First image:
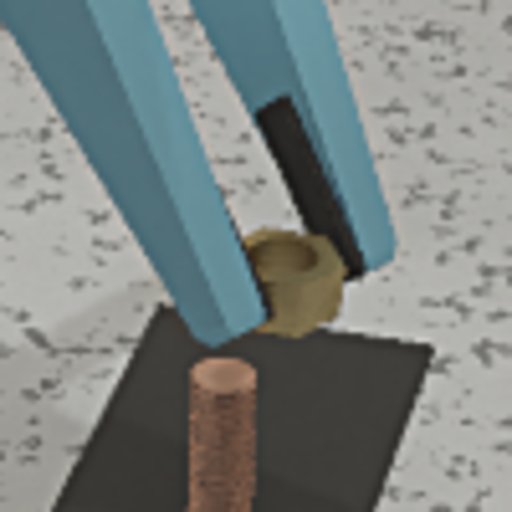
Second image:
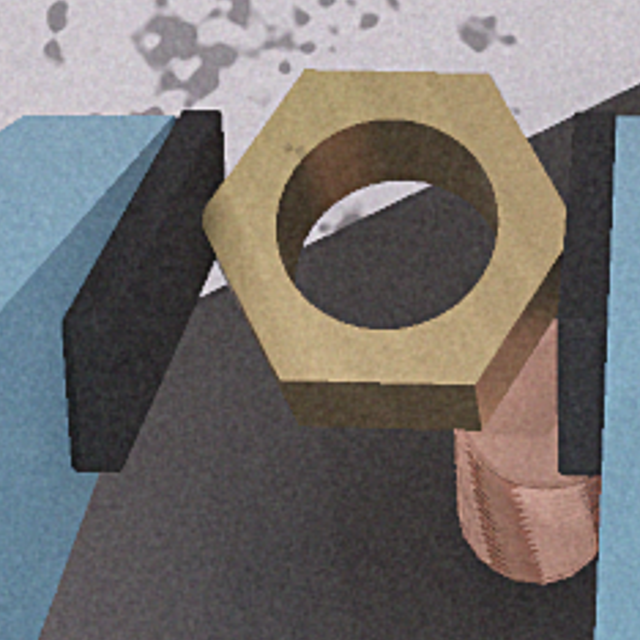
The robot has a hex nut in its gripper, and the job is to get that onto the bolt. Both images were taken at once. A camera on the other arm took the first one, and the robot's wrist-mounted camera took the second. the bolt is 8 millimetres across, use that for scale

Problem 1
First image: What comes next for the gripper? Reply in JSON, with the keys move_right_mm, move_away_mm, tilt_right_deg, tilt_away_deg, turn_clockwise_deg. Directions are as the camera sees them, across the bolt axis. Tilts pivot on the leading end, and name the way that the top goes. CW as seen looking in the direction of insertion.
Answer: {"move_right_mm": -6.3, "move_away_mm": -2.8, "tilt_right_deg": -2, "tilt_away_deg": -2, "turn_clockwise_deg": 0}
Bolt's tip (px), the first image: [223, 374]
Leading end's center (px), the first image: [279, 308]
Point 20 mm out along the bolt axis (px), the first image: [228, 223]
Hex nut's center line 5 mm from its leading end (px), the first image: [282, 270]
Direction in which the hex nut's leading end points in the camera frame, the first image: [-0.05, 0.74, 0.67]
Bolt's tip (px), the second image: [544, 400]
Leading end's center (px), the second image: [400, 279]
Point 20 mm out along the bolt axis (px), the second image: [559, 247]
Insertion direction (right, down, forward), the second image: [-0.04, 0.40, 0.92]
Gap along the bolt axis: 7 mm
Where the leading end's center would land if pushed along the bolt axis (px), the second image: [404, 334]
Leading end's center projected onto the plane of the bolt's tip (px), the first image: [276, 363]
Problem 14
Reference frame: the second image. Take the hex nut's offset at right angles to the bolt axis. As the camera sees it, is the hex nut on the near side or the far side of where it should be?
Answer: the far side
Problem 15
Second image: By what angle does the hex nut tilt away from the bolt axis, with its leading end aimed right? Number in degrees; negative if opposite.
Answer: 3
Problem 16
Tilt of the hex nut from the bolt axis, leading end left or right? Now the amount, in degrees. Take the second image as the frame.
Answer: 3° right
